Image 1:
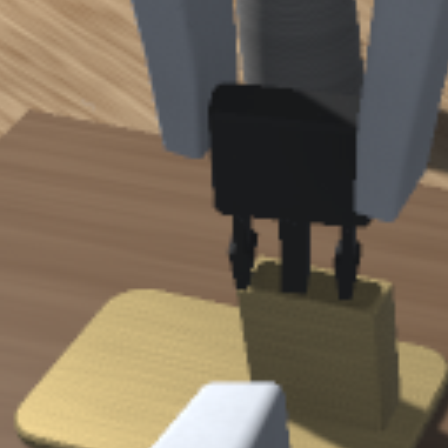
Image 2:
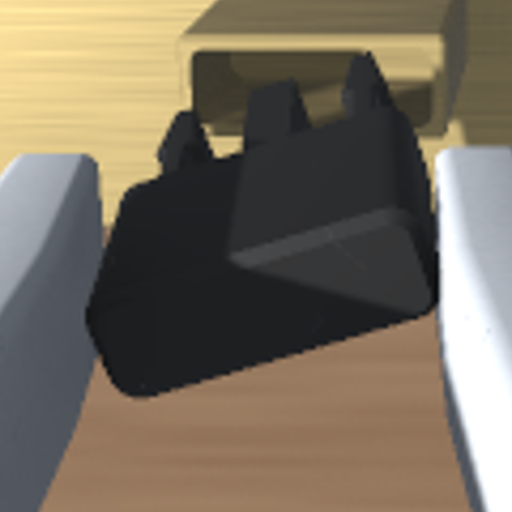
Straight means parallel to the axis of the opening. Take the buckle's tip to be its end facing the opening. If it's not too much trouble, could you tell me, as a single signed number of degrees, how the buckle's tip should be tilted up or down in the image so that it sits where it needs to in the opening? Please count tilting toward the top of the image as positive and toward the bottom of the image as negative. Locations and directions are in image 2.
-5°

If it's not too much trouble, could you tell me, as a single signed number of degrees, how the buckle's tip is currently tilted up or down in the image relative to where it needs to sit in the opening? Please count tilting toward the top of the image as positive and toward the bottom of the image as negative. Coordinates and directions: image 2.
+5°

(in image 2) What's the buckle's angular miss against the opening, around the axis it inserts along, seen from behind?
16 degrees counterclockwise

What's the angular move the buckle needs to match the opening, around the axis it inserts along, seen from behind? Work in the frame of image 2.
16 degrees clockwise

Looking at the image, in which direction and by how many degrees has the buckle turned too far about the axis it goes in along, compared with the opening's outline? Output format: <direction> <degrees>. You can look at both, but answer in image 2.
counterclockwise 16

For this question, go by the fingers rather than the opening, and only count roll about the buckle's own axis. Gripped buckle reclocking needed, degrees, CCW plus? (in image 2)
-18°

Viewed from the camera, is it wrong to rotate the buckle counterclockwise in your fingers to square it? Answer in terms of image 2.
Yes

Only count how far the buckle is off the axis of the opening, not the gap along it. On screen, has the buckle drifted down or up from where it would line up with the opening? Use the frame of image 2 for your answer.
Down

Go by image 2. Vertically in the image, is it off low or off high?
Low

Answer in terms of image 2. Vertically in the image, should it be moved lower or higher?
Higher

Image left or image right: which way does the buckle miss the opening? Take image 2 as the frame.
Image left

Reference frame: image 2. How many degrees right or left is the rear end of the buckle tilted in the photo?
8° right.

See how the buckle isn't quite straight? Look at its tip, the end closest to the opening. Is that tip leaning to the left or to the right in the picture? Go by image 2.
Left

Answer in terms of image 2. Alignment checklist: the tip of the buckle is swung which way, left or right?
left
